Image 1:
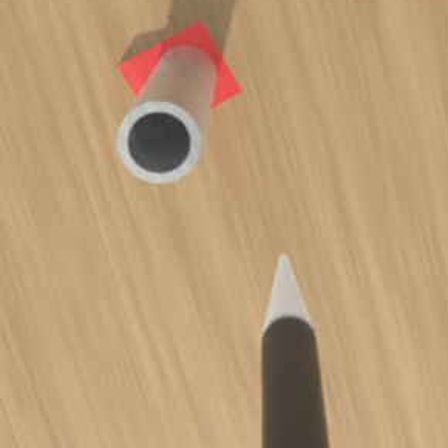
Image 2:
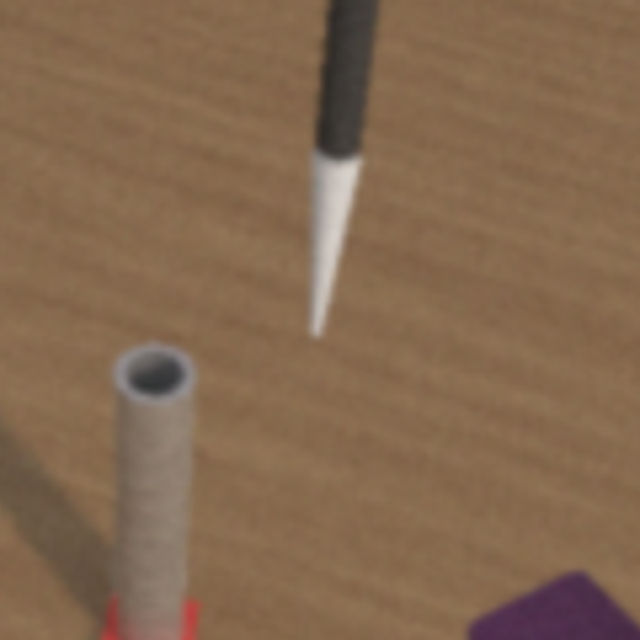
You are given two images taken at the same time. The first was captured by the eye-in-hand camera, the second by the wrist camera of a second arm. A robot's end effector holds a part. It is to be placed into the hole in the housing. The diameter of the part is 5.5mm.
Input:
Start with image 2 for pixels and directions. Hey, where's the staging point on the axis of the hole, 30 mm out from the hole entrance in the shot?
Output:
(159, 190)
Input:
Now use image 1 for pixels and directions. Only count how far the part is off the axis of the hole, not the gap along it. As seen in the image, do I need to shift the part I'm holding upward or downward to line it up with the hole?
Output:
upward
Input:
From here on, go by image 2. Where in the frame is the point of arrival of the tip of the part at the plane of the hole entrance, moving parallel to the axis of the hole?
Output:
(312, 354)
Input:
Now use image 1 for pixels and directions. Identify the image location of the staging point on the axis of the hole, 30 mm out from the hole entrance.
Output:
(135, 200)
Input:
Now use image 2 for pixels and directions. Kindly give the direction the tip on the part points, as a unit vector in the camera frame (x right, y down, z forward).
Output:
[-0.02, 0.69, 0.72]
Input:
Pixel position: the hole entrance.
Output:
(155, 374)
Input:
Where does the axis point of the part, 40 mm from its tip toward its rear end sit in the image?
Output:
(345, 73)
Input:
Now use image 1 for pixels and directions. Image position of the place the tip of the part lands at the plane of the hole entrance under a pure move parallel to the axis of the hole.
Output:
(283, 248)
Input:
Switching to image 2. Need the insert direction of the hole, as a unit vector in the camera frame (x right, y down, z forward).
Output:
[-0.02, 0.69, 0.72]
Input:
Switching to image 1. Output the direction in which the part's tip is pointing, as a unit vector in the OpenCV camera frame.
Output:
[-0.09, -0.22, 0.97]
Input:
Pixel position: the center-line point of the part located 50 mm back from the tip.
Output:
(294, 423)
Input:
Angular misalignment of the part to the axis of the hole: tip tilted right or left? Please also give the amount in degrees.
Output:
0°
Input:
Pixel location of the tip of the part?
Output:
(283, 258)
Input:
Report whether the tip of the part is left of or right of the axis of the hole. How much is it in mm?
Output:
Right, 15.2 mm
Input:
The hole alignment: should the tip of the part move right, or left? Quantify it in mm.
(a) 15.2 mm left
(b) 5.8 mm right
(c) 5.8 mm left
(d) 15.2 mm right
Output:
a
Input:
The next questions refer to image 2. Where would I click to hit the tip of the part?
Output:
(315, 331)
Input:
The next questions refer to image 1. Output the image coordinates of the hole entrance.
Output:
(159, 142)
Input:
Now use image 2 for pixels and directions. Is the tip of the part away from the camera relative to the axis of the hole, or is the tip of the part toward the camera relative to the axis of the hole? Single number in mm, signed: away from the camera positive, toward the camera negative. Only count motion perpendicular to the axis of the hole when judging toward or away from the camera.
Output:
5.5
